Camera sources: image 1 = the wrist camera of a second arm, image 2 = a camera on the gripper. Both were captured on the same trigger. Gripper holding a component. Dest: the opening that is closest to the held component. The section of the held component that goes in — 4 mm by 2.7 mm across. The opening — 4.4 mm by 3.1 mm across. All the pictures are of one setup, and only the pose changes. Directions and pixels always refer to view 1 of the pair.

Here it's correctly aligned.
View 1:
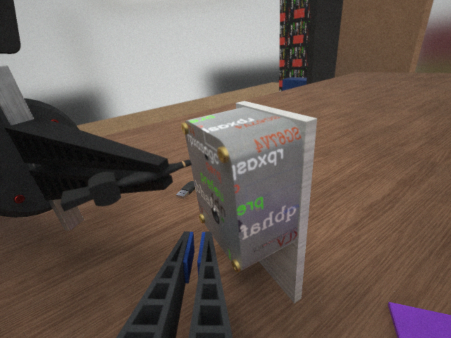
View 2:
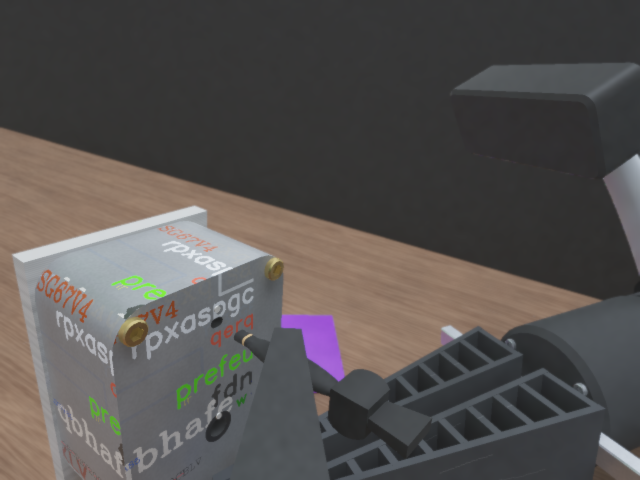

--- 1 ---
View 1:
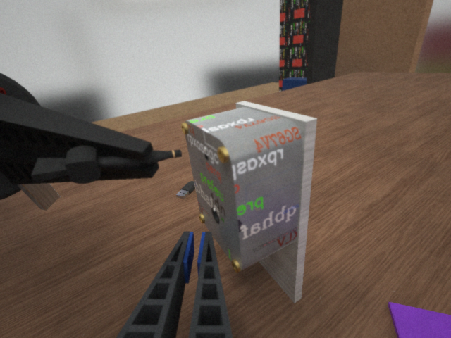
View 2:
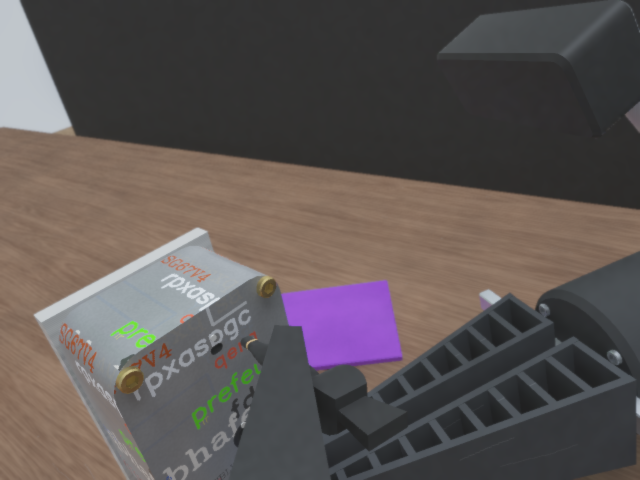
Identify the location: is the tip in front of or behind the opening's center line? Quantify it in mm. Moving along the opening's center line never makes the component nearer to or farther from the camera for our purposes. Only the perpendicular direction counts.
In front, 5.8 mm
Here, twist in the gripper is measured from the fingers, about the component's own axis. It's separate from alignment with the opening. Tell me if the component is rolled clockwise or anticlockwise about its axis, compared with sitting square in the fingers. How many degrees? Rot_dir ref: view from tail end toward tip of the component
Anticlockwise, 1 degree
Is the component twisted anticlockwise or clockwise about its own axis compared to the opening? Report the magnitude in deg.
Clockwise, 14 degrees
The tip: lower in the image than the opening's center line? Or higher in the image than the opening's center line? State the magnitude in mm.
Higher, 5.5 mm
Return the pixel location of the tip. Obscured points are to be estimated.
(181, 153)
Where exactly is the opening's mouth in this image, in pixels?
(206, 157)
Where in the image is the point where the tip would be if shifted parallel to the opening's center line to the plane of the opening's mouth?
(207, 145)
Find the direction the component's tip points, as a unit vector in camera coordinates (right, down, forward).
[0.92, -0.14, 0.36]

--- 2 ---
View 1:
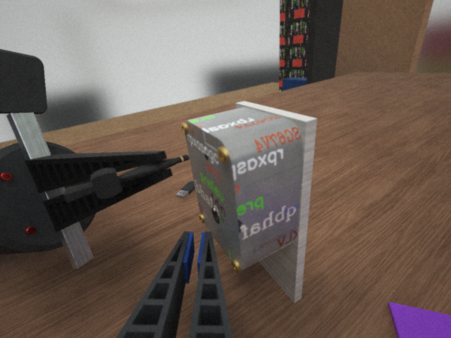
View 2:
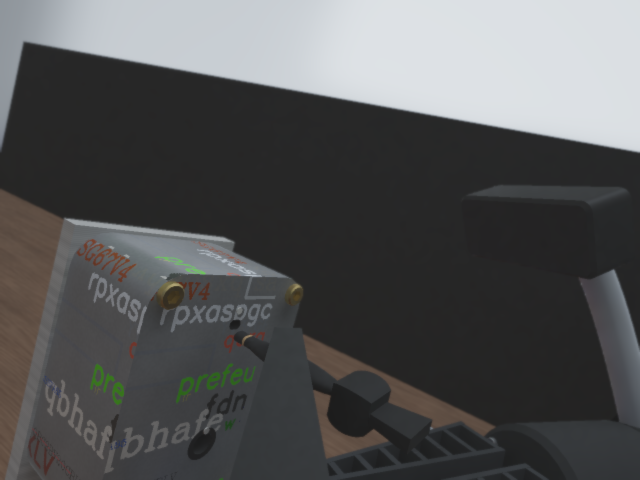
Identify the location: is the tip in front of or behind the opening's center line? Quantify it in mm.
Behind, 5.2 mm
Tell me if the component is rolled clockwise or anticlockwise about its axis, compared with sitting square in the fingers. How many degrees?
Clockwise, 11 degrees
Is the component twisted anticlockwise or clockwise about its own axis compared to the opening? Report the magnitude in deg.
Anticlockwise, 9 degrees
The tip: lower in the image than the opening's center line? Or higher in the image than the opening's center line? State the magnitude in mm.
Higher, 2.9 mm
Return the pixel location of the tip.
(187, 157)
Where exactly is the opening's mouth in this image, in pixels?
(206, 157)
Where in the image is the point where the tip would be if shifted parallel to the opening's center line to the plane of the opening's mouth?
(201, 152)
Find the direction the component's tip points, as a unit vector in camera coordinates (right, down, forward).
[0.85, -0.31, 0.42]

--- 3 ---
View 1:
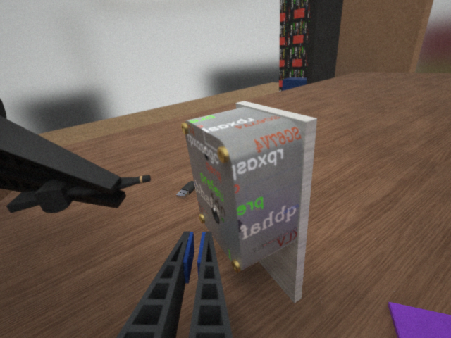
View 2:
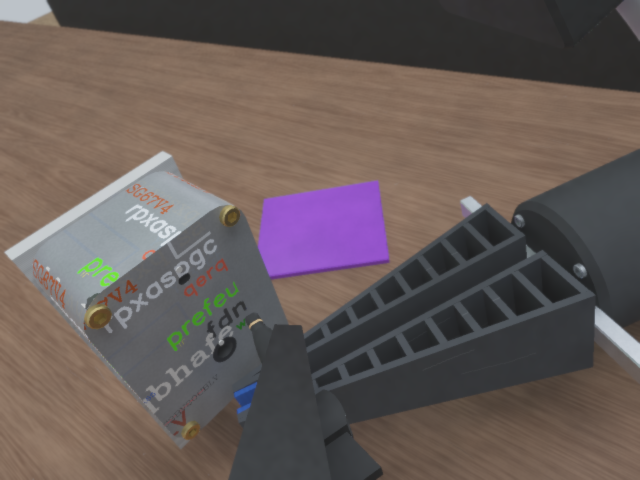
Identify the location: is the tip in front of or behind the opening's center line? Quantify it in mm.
In front, 2.2 mm
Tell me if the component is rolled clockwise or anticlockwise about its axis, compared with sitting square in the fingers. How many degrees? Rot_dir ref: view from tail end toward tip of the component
Anticlockwise, 24 degrees
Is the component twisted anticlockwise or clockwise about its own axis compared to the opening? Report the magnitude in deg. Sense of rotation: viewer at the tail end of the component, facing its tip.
Anticlockwise, 1 degree
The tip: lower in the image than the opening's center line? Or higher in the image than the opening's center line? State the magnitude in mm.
Lower, 1.5 mm
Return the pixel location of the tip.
(149, 178)
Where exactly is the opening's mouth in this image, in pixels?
(206, 157)
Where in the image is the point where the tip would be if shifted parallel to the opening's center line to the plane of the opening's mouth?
(208, 159)
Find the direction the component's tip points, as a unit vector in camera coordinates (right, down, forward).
[0.97, -0.18, 0.14]

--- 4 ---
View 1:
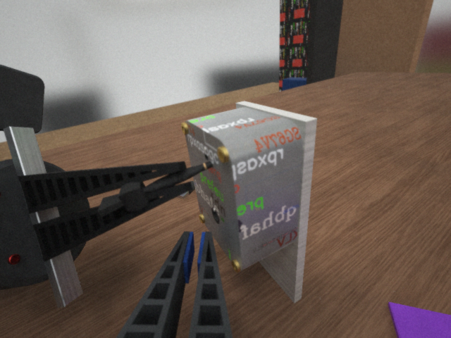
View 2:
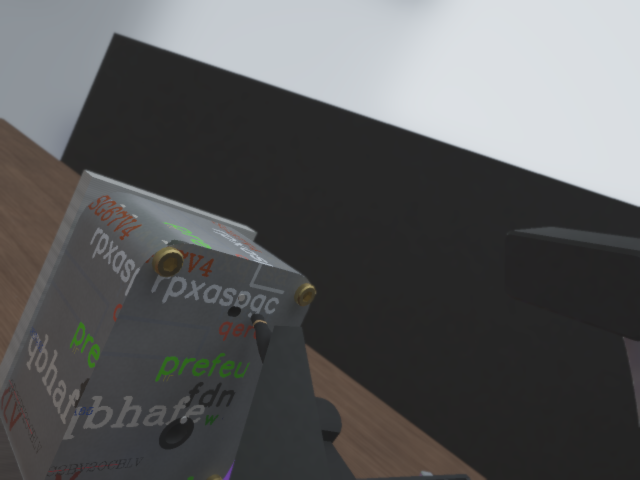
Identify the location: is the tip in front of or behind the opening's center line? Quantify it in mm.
In front, 7.0 mm
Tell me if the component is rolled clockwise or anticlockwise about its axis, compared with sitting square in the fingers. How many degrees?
Clockwise, 28 degrees
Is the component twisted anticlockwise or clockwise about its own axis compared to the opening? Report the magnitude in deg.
Anticlockwise, 1 degree
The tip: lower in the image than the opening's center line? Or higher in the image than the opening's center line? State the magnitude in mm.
Lower, 3.9 mm
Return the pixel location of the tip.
(212, 163)
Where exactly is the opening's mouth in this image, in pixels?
(206, 157)
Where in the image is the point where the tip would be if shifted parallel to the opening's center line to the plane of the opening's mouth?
(213, 163)
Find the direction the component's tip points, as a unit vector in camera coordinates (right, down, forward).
[0.93, -0.37, 0.07]
